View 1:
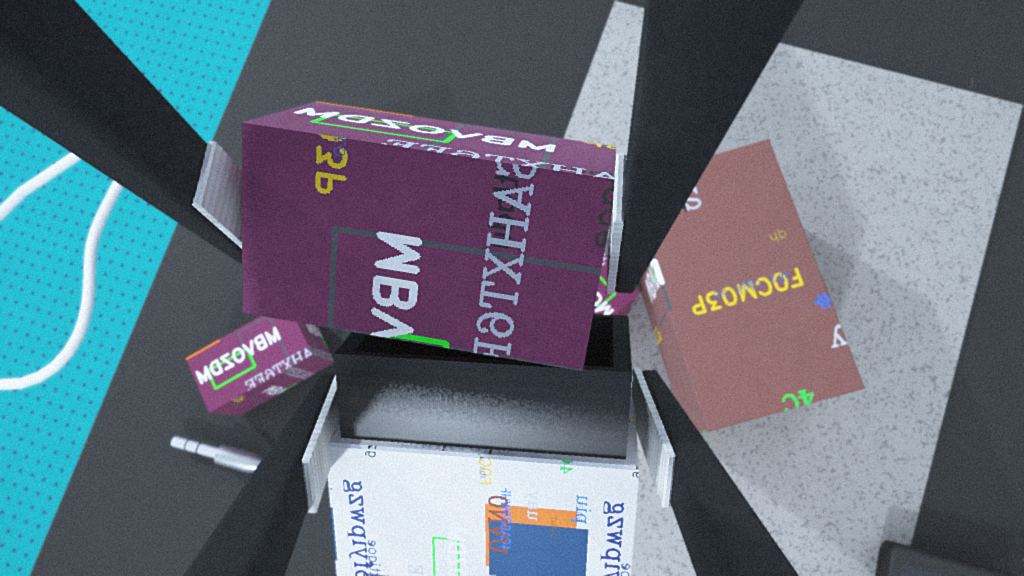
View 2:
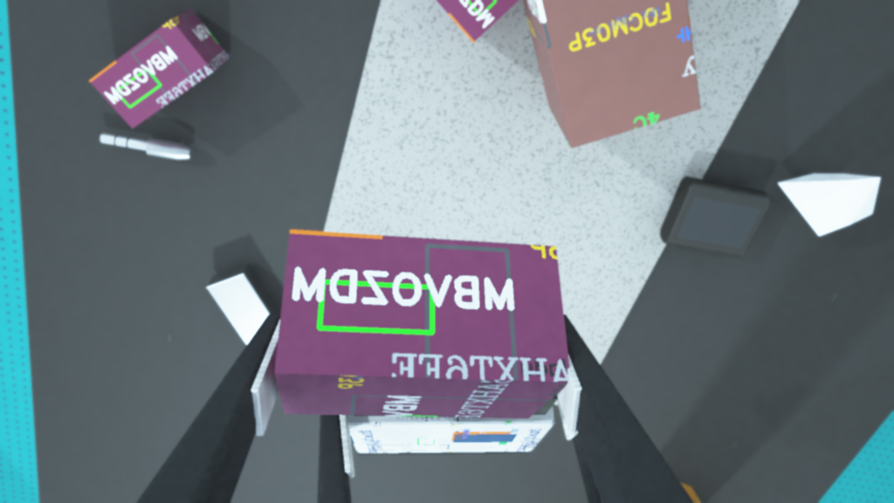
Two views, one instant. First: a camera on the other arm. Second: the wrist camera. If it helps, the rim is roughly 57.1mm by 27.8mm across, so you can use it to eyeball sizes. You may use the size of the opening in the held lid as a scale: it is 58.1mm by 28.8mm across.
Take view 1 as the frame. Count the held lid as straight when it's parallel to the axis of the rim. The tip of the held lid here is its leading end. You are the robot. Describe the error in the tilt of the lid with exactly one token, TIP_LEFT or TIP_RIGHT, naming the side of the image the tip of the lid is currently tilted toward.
TIP_LEFT

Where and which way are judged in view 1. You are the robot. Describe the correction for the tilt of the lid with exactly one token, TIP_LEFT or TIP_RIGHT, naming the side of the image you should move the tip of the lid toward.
TIP_RIGHT

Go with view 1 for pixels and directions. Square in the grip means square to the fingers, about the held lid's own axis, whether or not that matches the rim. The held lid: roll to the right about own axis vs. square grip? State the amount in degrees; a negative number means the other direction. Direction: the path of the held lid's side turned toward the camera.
0

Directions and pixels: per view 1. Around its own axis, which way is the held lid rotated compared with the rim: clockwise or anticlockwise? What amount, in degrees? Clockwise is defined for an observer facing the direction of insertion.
0°

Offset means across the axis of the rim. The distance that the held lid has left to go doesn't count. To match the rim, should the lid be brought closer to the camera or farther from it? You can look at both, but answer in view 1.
Farther

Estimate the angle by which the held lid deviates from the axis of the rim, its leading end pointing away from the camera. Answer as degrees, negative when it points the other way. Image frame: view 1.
1
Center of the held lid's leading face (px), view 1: (430, 308)
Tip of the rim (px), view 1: (490, 333)
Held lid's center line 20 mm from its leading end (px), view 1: (439, 212)
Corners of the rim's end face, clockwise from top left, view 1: (376, 301), (628, 315), (632, 372), (333, 353)
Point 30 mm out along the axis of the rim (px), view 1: (490, 190)
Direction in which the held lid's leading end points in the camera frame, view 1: [-0.13, 0.93, 0.36]
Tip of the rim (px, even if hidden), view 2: (452, 350)
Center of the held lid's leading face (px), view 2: (410, 354)
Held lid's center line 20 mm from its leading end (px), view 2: (419, 327)
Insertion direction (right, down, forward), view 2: [-0.04, 0.46, 0.89]
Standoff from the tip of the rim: 6.2 mm
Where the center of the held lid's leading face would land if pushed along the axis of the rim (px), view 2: (410, 361)
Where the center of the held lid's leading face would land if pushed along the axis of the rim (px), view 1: (431, 336)
